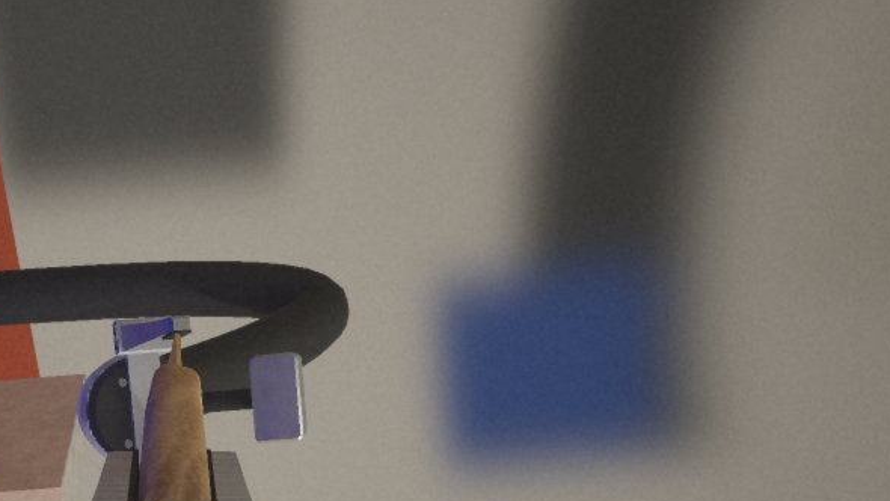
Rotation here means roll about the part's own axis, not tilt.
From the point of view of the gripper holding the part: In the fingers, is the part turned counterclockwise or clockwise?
clockwise
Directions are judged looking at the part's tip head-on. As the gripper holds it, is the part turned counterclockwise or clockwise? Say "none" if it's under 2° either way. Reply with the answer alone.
counterclockwise
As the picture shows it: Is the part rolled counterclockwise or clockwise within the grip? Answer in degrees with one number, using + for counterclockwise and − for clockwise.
-13
